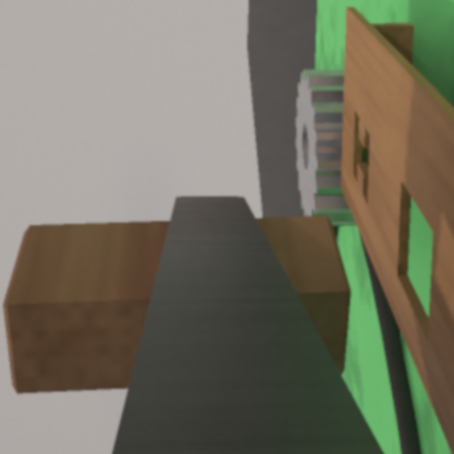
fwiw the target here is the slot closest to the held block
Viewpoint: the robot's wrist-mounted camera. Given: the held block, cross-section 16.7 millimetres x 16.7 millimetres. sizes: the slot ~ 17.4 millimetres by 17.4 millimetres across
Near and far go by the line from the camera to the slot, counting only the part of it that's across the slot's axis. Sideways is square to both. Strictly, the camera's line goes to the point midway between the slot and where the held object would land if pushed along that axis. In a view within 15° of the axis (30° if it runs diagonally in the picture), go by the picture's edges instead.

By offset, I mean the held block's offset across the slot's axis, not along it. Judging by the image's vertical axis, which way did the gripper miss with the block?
Down
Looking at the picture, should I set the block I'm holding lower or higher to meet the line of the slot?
higher
